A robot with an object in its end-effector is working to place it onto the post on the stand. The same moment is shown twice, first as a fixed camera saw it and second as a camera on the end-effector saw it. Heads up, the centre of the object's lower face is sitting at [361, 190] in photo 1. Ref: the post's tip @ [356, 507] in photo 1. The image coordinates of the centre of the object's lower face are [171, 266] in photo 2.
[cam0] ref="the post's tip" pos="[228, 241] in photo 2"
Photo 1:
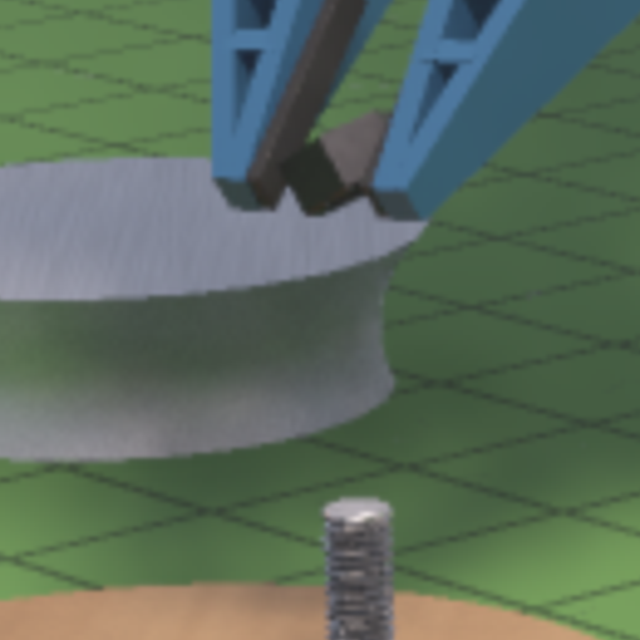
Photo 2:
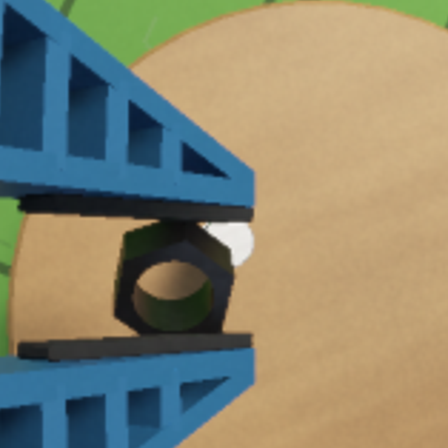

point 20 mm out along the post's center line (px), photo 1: [349, 275]
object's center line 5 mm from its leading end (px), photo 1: [332, 139]
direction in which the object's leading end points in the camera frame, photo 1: [0.48, 0.88, -0.04]
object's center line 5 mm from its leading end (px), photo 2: [173, 296]
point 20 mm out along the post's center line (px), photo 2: [256, 230]
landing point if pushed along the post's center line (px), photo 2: [152, 273]
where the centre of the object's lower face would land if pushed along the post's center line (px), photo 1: [370, 479]
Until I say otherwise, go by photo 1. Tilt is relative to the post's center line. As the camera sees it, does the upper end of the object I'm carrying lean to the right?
No
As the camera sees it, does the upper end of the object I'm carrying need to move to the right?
Yes
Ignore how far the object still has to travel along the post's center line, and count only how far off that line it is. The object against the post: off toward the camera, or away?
away
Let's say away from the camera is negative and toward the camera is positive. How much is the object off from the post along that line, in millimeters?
-9.1 mm
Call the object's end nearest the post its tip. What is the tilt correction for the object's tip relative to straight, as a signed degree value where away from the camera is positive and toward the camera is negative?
+20°
